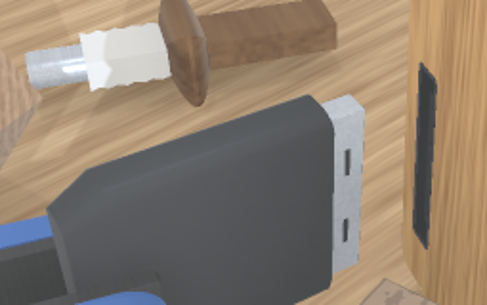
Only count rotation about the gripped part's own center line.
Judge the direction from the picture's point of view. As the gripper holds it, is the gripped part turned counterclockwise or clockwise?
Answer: Clockwise
